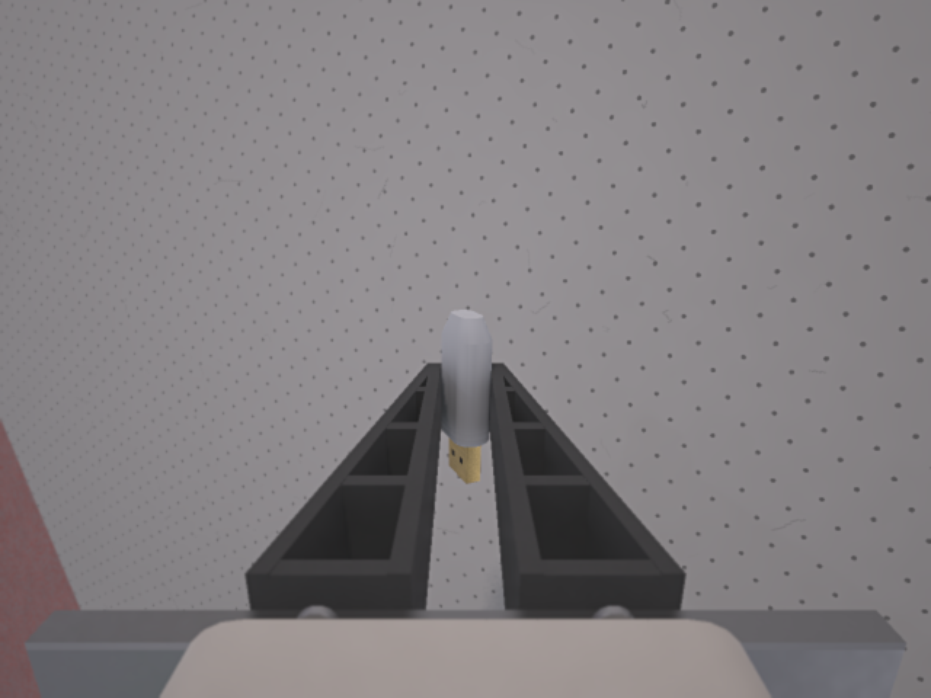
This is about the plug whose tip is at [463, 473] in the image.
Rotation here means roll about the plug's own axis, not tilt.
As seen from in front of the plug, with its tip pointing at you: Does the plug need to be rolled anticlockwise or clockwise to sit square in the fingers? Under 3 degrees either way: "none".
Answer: anticlockwise
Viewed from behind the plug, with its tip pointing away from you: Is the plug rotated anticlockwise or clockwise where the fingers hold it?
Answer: anticlockwise
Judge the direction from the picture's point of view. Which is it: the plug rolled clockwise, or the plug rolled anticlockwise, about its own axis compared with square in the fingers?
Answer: anticlockwise
